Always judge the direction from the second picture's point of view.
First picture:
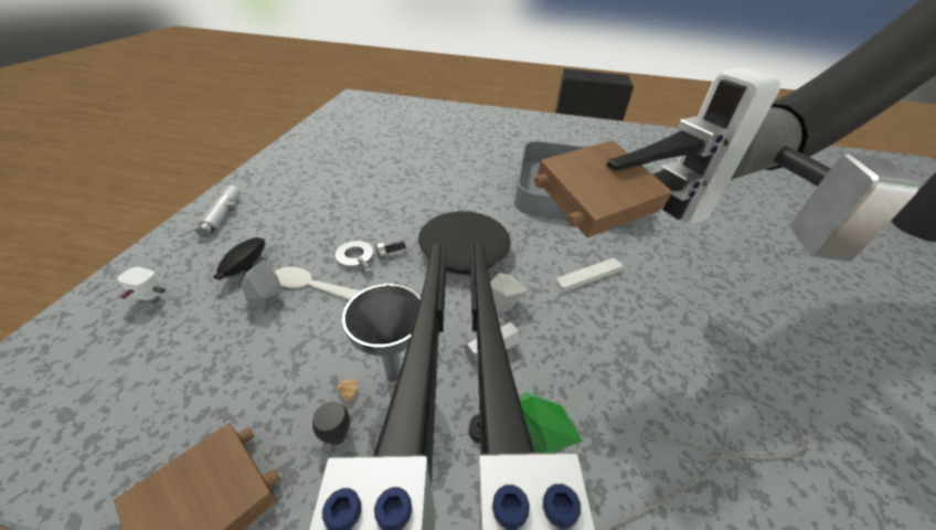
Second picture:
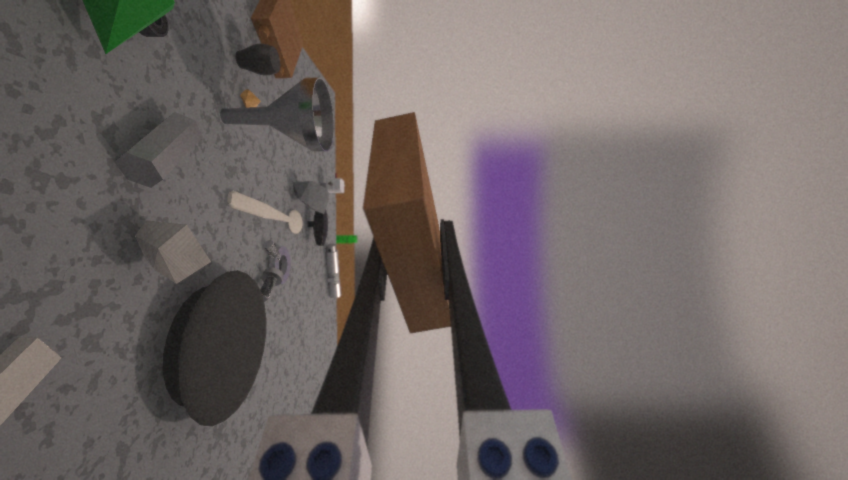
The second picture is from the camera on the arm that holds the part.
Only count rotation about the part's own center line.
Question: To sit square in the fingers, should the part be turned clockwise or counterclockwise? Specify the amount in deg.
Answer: 11 degrees clockwise
